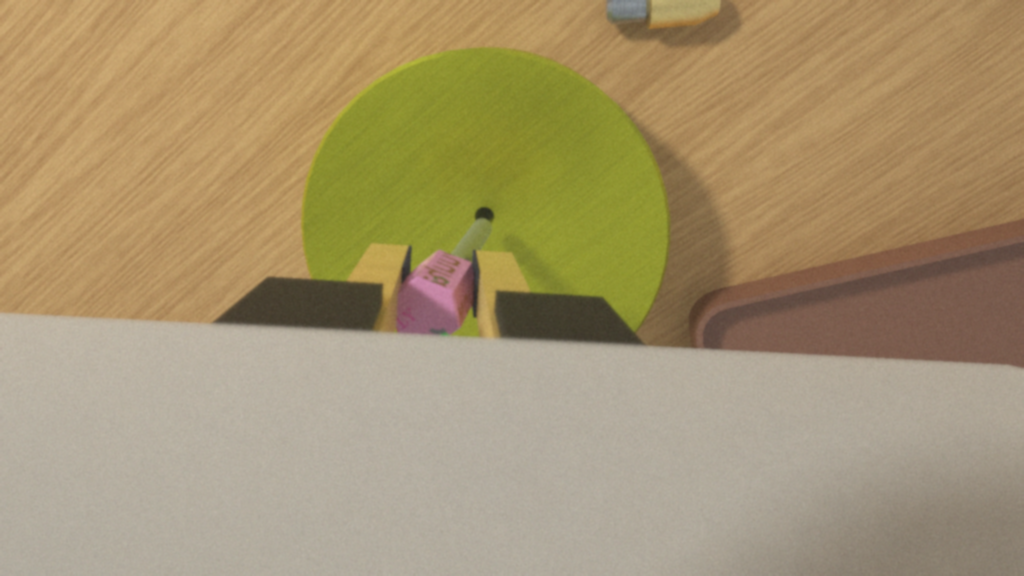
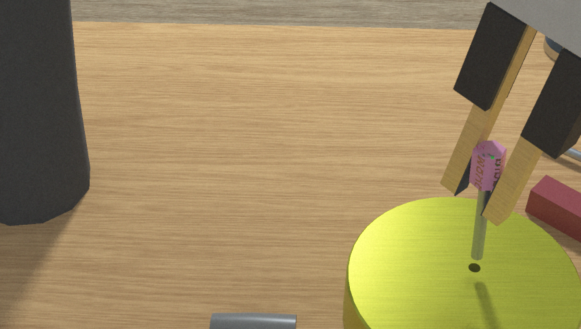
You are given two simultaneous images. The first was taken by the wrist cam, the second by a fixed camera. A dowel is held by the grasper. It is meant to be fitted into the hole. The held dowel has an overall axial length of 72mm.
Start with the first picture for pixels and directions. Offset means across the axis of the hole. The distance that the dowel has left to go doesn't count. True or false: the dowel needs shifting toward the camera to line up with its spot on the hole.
True
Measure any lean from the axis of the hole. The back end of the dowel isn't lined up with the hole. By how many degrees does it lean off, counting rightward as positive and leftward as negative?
-5°
